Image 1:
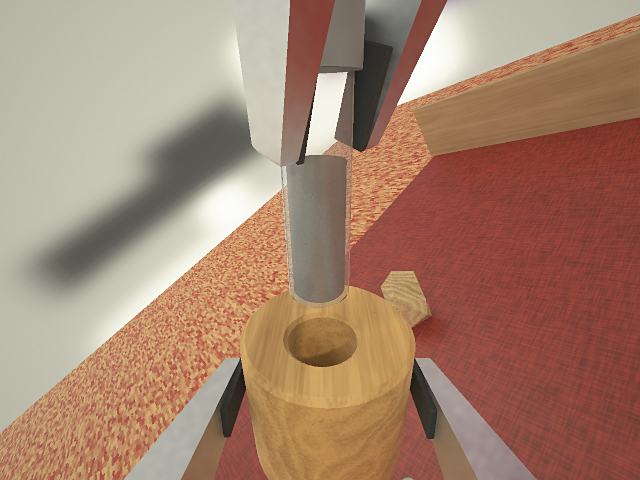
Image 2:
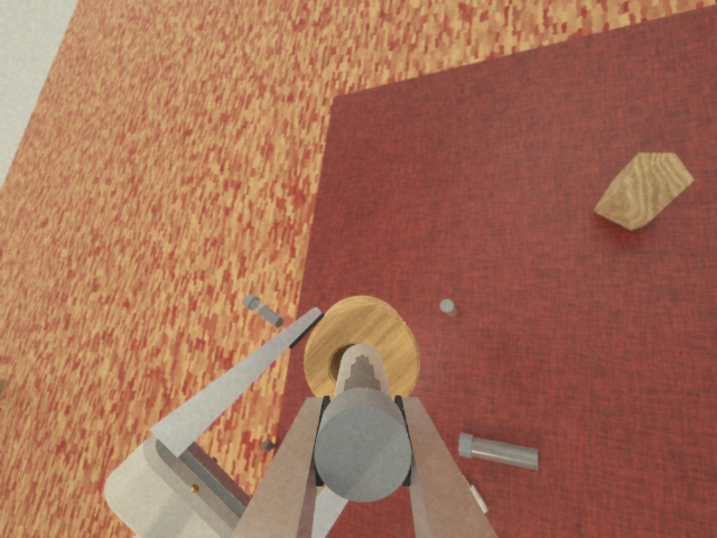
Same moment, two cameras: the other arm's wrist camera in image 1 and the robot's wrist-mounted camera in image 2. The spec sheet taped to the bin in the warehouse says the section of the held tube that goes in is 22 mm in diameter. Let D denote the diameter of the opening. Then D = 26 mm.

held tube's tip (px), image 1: (319, 291)
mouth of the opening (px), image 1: (322, 336)
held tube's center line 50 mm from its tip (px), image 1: (315, 152)
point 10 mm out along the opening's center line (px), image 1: (322, 314)
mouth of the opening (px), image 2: (353, 367)
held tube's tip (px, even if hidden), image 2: (362, 364)
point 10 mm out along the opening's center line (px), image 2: (352, 373)
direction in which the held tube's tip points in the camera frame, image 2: [0.02, -0.03, 1.00]
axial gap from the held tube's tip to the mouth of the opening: 14.7 mm
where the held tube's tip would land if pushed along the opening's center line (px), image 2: (362, 356)
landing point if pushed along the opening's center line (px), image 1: (319, 322)
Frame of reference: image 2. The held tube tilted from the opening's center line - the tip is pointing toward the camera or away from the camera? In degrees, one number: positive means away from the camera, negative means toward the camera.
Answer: 0
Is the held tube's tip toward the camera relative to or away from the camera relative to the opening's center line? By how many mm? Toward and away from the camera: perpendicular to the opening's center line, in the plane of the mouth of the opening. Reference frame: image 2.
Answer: toward, 6.4 mm
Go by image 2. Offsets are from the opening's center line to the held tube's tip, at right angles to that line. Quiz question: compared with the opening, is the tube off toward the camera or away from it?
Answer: Toward it
